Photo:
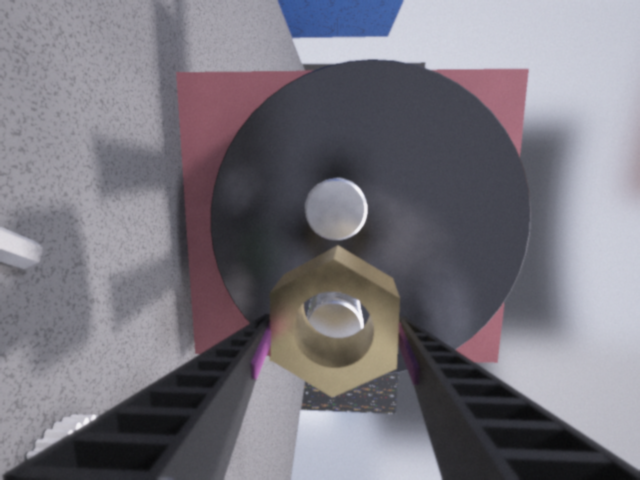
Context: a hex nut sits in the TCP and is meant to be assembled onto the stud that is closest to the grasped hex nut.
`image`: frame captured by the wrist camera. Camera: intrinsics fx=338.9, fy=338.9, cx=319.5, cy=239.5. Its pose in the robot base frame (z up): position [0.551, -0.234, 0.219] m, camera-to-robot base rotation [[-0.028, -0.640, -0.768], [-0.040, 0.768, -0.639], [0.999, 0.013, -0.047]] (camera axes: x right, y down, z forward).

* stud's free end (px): x=334, y=329
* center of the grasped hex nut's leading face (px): x=337, y=305
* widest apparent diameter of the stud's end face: 54 px
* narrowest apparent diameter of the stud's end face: 50 px
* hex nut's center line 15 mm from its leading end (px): x=334, y=323
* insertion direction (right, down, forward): [0.05, -0.18, 0.98]
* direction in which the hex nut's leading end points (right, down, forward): [0.11, -0.18, 0.98]
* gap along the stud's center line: 11.4 mm
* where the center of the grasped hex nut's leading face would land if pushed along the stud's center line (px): x=336, y=295
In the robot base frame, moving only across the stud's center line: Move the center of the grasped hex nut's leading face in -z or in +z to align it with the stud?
-z
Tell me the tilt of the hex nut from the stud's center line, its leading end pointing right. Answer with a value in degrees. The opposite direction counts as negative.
3
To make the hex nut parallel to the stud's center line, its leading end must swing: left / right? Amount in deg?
3° left
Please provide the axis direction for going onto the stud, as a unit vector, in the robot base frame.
[-0.64, -0.77, 0.00]
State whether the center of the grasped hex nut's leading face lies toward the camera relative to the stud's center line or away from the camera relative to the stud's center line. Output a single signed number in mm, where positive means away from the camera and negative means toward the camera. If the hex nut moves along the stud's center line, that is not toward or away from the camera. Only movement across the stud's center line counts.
-14.2
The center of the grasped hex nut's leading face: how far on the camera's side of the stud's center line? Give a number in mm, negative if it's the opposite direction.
14.2
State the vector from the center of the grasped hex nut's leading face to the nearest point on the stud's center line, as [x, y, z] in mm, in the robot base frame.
[-10.9, 9.1, -0.8]
